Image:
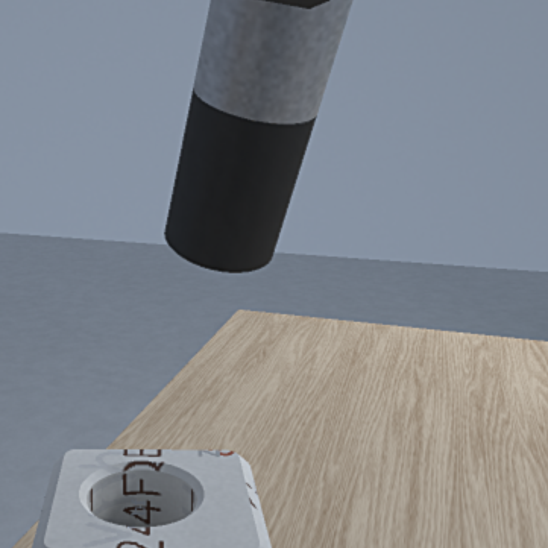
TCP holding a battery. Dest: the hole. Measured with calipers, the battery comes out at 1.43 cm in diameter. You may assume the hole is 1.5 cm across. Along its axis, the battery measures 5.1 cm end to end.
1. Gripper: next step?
Swing the battery's rear end 10° left and 19° farther from the camera, pivoting on its bottom. Move the battery 9.6 mm left and 7.5 mm closer to the camera. Then guide it straight in.
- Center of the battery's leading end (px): (218, 244)
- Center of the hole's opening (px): (141, 491)
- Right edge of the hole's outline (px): (197, 493)
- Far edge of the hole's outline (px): (144, 464)
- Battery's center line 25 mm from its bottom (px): (268, 46)
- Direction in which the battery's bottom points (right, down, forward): [-0.14, 0.78, 0.61]
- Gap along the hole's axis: 32.3 mm
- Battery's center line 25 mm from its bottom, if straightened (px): (224, 35)
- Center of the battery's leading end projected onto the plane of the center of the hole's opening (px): (211, 466)
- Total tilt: 21°
